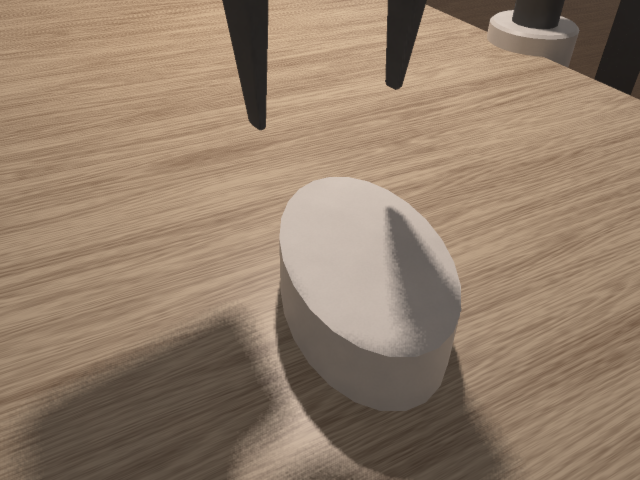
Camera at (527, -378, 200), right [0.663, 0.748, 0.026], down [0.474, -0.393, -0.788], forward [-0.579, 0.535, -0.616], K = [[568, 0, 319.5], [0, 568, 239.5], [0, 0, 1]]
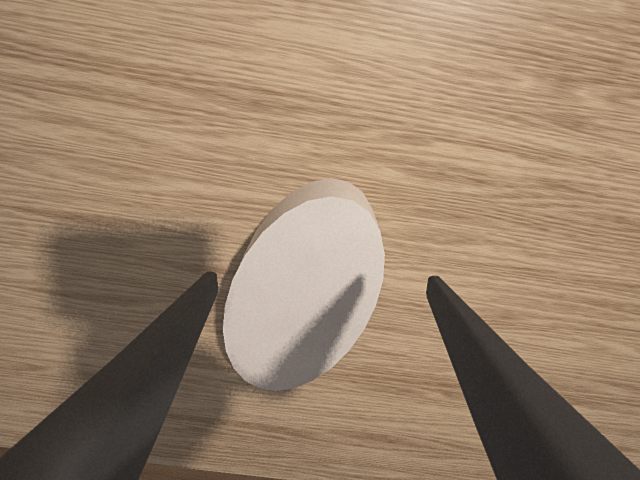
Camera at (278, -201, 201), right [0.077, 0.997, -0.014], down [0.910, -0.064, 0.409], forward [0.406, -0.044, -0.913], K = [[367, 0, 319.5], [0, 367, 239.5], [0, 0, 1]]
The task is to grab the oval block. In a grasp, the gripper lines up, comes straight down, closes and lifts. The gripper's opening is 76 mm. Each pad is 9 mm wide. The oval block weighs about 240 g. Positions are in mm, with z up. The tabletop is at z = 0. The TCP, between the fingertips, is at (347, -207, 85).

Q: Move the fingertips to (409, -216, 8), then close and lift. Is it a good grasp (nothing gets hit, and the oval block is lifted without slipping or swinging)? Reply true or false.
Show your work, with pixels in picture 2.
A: Open fingertips: (256, 304) and (377, 306)
Their height above the table: 8 mm
Way in: a finger hits the oval block at (248, 326).
Answer: false

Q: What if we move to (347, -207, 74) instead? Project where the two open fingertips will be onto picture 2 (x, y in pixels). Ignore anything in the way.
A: (225, 266) and (419, 269)

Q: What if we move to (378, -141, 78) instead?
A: (396, 328) and (583, 332)
